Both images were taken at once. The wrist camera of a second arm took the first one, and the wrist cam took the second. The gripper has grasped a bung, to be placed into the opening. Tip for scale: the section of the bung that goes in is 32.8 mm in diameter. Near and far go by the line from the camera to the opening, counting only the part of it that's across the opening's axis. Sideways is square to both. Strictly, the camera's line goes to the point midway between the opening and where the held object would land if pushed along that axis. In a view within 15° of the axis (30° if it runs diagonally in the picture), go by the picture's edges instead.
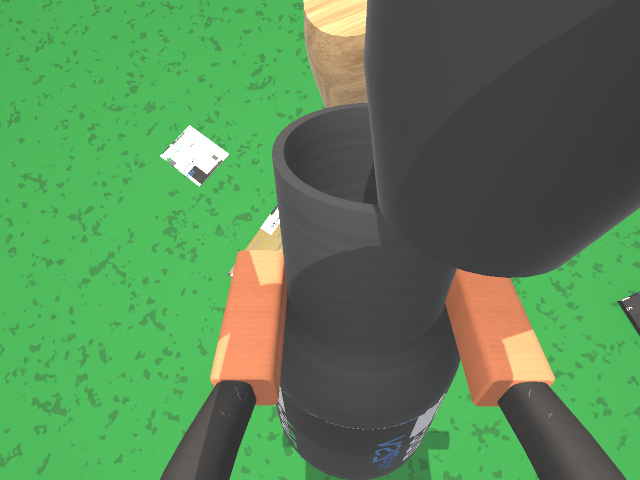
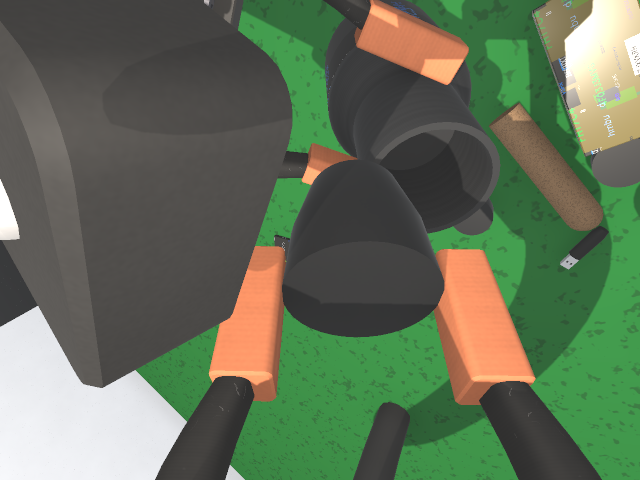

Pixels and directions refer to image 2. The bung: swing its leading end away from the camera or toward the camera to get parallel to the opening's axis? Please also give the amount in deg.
away, 1.8 degrees
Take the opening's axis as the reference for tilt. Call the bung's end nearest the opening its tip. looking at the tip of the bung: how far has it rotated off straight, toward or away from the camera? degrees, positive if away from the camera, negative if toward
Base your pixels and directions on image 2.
-1.8°
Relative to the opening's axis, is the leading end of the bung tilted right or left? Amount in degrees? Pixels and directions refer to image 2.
right, 2.4 degrees
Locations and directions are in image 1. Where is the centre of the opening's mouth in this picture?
(379, 146)
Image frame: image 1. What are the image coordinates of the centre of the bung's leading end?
(473, 205)
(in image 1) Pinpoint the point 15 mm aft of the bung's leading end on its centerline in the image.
(522, 88)
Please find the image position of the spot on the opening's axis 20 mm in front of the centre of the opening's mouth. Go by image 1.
(394, 10)
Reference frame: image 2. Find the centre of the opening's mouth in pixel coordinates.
(430, 185)
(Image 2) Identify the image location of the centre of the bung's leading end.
(353, 197)
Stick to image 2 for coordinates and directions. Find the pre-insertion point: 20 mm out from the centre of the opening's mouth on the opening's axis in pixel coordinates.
(449, 233)
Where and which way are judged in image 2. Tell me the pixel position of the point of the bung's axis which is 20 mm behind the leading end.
(357, 250)
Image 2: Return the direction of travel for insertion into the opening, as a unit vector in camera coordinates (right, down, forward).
[-0.01, -0.70, 0.71]
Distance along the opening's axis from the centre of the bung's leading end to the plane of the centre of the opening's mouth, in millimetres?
2 mm
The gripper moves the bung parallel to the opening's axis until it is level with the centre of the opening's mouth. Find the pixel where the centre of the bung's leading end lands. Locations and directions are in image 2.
(352, 193)
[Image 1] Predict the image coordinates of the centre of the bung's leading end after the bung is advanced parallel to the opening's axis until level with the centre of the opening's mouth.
(469, 216)
